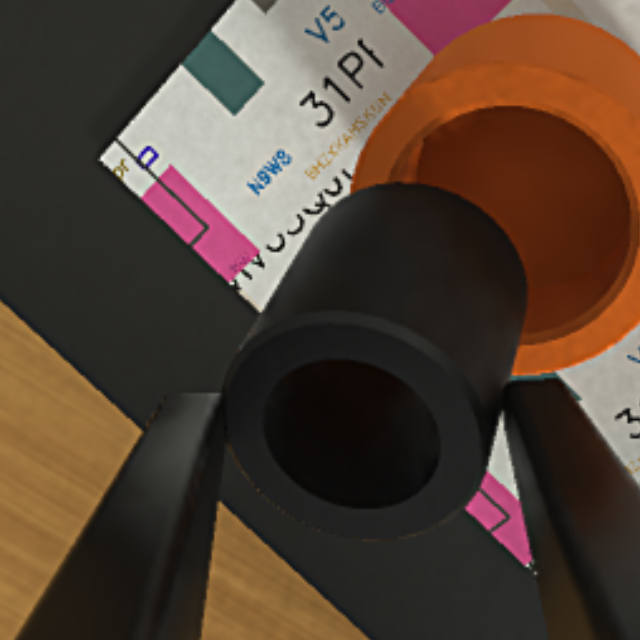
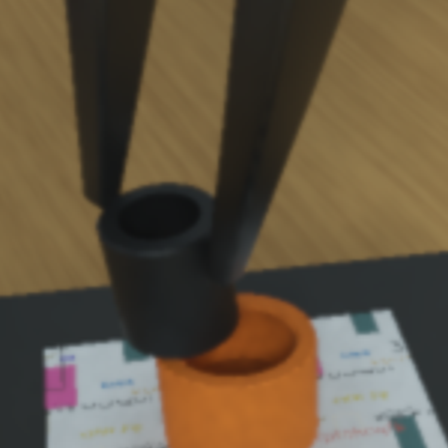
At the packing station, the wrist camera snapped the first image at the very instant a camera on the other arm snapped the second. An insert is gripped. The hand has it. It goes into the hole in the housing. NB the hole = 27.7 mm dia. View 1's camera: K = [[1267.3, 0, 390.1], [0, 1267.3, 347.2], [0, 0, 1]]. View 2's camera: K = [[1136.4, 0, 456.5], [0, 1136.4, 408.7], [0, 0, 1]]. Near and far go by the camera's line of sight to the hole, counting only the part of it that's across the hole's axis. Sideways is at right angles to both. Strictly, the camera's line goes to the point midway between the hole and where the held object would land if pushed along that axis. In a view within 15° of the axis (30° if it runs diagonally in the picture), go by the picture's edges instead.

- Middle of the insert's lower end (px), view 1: (412, 289)
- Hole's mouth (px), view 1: (508, 227)
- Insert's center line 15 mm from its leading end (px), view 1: (383, 357)
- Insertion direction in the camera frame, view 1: [0.22, -0.42, 0.88]
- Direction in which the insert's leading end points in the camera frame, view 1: [0.21, -0.52, 0.83]
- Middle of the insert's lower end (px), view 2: (181, 321)
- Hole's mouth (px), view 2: (236, 338)
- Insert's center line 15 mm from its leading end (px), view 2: (170, 269)
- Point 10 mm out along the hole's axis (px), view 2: (233, 302)
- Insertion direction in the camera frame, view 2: [-0.06, 0.77, 0.63]
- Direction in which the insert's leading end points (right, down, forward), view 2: [-0.01, 0.71, 0.70]
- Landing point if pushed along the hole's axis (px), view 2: (183, 337)
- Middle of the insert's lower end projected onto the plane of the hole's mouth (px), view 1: (419, 274)
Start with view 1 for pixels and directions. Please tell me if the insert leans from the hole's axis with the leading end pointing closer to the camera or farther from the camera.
Closer
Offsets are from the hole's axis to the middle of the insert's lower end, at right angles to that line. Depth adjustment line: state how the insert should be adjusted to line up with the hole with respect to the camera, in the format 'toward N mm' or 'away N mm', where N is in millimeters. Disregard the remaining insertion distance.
toward 10.0 mm
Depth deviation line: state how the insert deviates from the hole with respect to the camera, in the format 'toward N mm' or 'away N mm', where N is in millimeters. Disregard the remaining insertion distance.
away 10.0 mm
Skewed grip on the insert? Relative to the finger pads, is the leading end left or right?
Right
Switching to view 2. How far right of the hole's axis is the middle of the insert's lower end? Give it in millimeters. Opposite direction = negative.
-12.0
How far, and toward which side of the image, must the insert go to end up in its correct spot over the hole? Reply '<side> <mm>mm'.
right 12.0mm
